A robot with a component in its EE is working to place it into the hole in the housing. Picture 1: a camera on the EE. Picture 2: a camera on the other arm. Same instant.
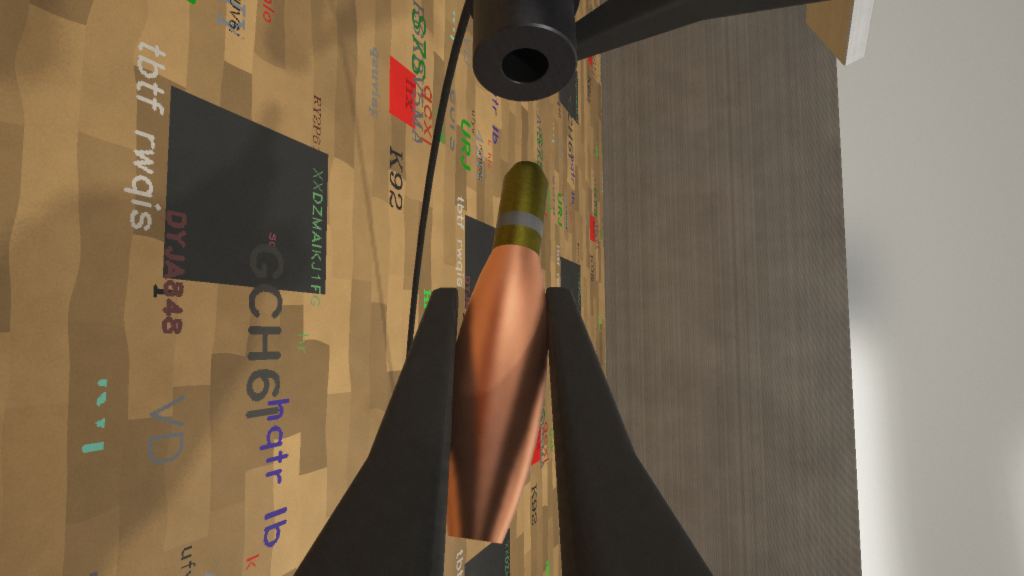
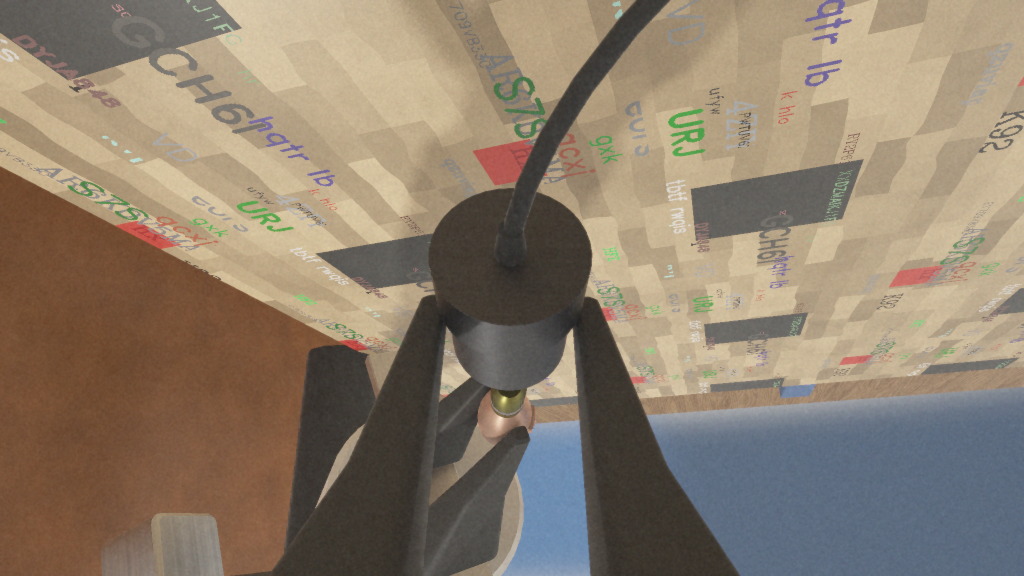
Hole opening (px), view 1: [524, 66]
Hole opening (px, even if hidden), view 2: [509, 338]
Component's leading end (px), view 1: [527, 169]
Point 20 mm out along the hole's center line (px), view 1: [526, 147]

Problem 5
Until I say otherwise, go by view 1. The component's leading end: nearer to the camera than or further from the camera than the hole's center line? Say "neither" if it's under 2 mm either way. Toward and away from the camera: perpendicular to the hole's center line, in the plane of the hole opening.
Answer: neither
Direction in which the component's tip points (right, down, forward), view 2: [0.04, -0.37, -0.93]

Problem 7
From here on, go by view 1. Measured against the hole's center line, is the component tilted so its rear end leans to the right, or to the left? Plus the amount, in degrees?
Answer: Left, 8.0 degrees
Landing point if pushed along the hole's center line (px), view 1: [525, 66]
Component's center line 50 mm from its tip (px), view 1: [488, 441]
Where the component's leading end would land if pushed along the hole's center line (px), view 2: [510, 338]
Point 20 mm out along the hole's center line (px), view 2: [508, 377]
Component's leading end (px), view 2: [509, 385]
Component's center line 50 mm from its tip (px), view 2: [503, 423]

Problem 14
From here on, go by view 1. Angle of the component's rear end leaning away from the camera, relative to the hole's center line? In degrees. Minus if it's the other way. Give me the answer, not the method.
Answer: +1.0
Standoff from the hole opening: 25.1 mm

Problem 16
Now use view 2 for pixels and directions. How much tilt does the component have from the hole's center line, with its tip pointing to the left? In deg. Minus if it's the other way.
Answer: -1.7

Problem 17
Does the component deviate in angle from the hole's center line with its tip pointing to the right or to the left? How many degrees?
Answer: Right, 1.7 degrees
